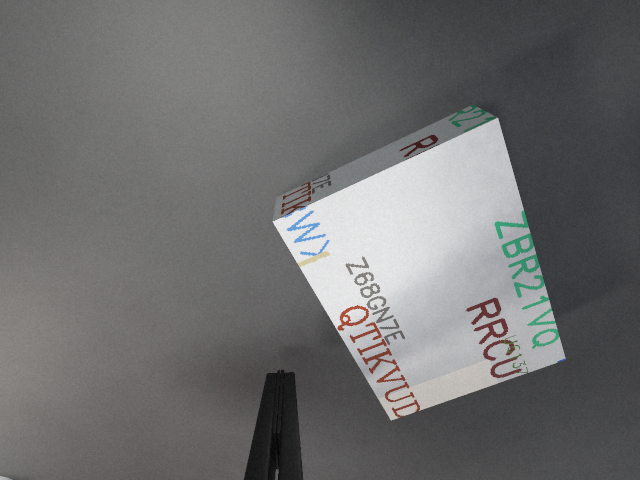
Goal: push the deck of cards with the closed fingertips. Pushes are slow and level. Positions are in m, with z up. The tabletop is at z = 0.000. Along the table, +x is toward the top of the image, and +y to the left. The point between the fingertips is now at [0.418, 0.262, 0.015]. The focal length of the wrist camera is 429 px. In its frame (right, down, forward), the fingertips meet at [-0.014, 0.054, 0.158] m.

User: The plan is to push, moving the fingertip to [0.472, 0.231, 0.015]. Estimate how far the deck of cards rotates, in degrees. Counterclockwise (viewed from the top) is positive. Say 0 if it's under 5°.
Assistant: -29
